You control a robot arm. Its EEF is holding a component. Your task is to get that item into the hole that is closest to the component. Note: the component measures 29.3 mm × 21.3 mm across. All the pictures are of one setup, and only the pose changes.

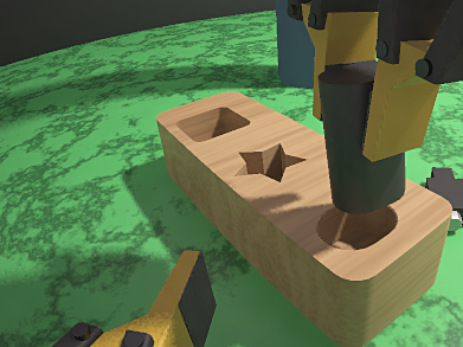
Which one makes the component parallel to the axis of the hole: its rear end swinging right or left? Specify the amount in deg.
right, 6 deg

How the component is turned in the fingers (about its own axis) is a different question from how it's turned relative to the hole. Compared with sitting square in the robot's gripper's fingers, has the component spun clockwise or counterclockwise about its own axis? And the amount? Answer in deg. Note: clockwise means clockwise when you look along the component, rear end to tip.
clockwise, 6 deg

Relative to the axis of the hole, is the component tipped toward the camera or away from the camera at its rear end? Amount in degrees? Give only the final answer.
away, 1 deg

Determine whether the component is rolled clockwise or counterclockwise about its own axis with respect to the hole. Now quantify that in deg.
clockwise, 15 deg
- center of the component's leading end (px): (368, 193)
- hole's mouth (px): (357, 221)
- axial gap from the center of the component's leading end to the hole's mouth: 10 mm

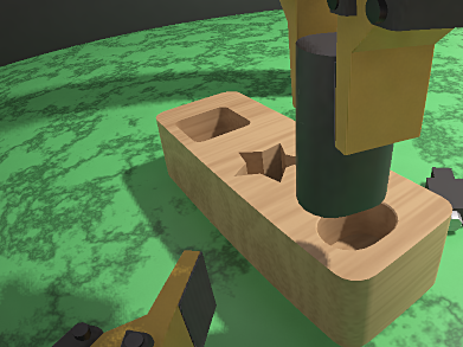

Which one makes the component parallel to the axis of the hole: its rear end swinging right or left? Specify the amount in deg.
left, 2 deg

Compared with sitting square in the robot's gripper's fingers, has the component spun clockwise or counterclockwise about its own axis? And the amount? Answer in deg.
0 deg

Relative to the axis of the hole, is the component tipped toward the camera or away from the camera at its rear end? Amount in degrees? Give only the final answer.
toward, 2 deg

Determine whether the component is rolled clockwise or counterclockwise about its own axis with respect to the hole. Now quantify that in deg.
clockwise, 17 deg
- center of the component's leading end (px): (342, 192)
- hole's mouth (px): (357, 221)
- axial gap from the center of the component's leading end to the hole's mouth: 26 mm

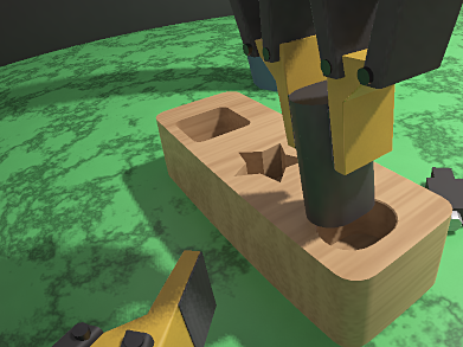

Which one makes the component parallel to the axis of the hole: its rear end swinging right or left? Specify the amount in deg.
right, 5 deg

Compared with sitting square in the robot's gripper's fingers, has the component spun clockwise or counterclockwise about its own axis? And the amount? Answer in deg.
0 deg

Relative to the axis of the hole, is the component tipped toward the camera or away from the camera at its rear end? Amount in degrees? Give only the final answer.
away, 2 deg

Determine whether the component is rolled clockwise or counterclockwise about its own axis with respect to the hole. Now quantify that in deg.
clockwise, 3 deg
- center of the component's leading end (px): (340, 206)
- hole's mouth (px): (357, 221)
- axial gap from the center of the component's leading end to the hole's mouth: 3 mm

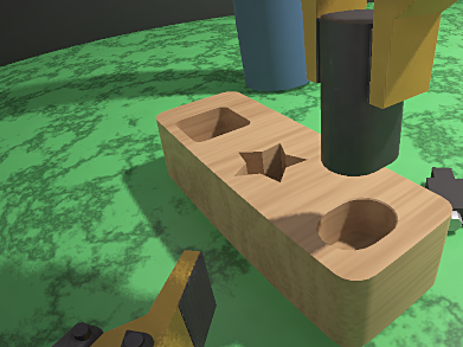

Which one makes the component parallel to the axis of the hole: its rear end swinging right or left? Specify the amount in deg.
0 deg

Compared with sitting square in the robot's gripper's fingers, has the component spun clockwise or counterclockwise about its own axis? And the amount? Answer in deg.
0 deg

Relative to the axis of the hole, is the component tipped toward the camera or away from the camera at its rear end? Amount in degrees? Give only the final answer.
0 deg

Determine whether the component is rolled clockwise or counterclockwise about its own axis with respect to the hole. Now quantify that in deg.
0 deg
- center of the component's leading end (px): (360, 155)
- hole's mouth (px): (357, 221)
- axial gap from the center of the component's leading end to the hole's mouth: 30 mm

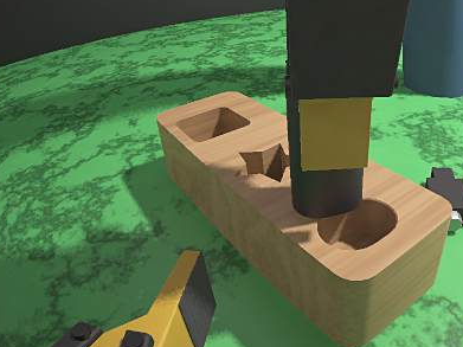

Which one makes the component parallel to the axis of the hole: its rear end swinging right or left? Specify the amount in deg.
0 deg

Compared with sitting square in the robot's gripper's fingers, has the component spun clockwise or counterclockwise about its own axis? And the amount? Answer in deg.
counterclockwise, 16 deg

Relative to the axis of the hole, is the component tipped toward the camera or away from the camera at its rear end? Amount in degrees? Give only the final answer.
0 deg

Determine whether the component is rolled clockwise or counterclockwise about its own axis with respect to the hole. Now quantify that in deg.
clockwise, 21 deg
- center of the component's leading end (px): (327, 199)
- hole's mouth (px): (357, 221)
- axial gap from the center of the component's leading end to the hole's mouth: 1 mm

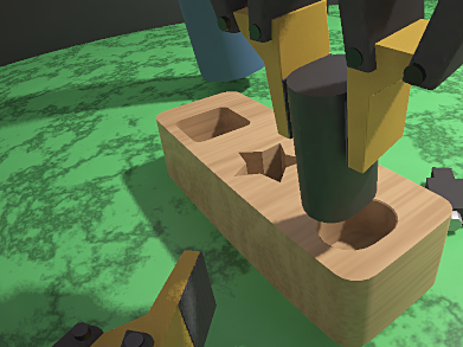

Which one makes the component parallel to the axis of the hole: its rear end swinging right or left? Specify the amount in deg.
right, 2 deg

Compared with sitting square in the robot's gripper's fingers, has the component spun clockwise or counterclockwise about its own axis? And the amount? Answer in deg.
clockwise, 6 deg

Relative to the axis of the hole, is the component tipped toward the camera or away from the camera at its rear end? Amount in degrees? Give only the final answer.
toward, 8 deg

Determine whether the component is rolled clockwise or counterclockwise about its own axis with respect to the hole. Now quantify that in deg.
counterclockwise, 2 deg
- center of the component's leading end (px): (339, 194)
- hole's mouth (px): (357, 221)
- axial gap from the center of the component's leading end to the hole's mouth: 15 mm

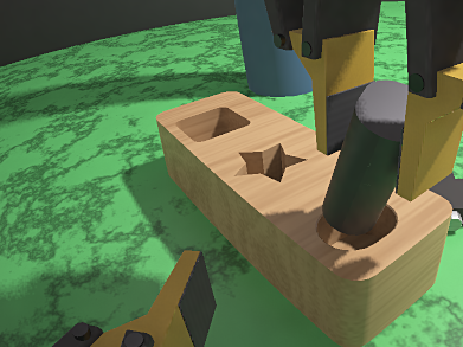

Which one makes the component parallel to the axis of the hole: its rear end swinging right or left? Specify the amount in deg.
left, 13 deg

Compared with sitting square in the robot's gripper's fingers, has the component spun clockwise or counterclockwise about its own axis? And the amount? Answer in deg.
counterclockwise, 26 deg

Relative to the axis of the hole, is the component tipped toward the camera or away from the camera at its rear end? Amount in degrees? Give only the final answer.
toward, 15 deg

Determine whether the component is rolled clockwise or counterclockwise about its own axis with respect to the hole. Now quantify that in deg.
counterclockwise, 26 deg
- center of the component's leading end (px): (353, 203)
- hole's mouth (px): (357, 221)
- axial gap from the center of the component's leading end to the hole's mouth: 8 mm

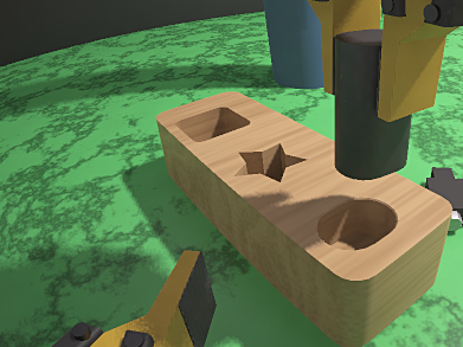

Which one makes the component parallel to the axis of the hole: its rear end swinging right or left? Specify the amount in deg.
0 deg

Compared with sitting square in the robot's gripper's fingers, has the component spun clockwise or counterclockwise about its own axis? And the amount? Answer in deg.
clockwise, 6 deg

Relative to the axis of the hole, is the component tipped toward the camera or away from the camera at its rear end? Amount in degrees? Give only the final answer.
0 deg

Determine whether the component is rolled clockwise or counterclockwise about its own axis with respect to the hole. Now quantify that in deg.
clockwise, 10 deg
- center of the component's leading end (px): (371, 161)
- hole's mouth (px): (357, 221)
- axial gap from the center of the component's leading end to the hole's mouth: 21 mm
